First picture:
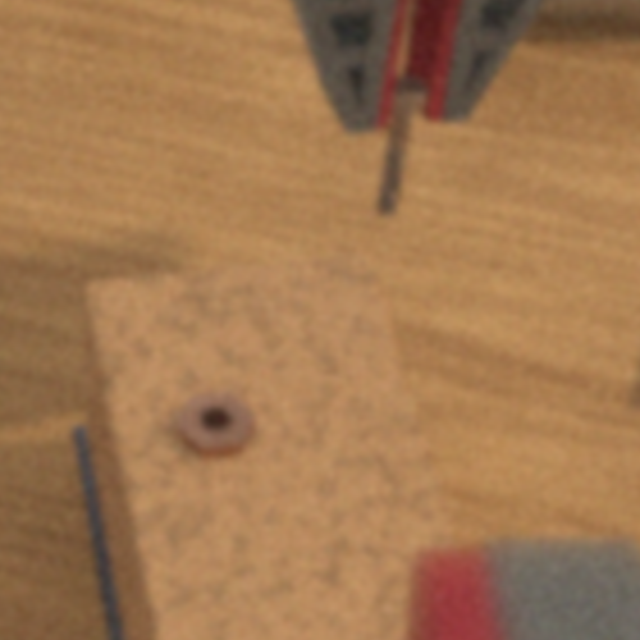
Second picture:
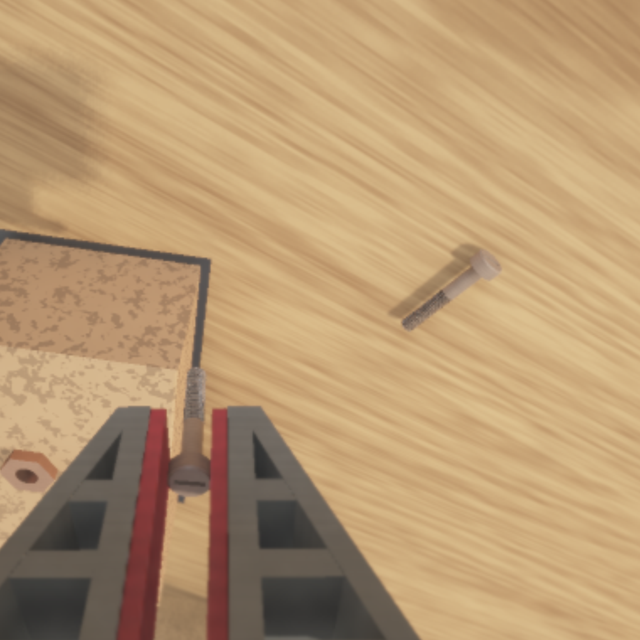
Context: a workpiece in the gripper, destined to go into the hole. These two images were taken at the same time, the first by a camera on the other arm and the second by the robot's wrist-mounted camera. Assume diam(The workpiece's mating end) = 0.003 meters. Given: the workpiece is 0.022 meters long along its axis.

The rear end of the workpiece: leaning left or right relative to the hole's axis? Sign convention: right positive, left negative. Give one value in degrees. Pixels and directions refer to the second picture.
3
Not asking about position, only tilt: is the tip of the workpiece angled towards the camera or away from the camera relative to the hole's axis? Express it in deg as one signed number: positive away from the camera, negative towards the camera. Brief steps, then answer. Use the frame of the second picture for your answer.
Tip at [196, 374]
20 mm back along its center line: [190, 473]
If it were straight, that would be at [177, 480]
The difference has a component of 9.4 px towards the camera
At about 5.08 px/mm, that's 9.4 / 5.08 = 1.9 mm
Its rear end leans asin(1.9 / 20) = 5° that way, so its tip points away from the camera
Answer: 5
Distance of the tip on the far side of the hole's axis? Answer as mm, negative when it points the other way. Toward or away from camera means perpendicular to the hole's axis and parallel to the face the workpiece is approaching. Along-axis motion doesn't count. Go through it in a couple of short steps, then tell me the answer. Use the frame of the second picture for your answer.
The second picture: tip at [196, 374], hole at [26, 476]
The first picture: tip at [386, 211], hole at [215, 419]
Let g be the gap along the axis, d the offset away from the second picture's camera, and s the offset to the right in the second picture
s ≈ 21.7 mm
In the second picture it looks -22.1 mm out along the axis: 0.83 g + 0.55 d - 0.06 s = -22.1
In the first picture it looks 29.8 mm out along the axis: 0.66 g - 0.75 d - 0.02 s = 29.8
Solving: g = 1.0 mm, d = -39.4 mm
Answer: -39.4
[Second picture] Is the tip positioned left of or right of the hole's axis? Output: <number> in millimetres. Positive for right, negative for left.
21.7
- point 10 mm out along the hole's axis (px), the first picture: [217, 367]
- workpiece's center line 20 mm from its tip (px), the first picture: [405, 96]
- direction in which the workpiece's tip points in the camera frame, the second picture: [0.00, -0.58, 0.82]
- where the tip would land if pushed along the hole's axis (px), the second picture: [197, 368]
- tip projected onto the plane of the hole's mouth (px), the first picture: [385, 217]
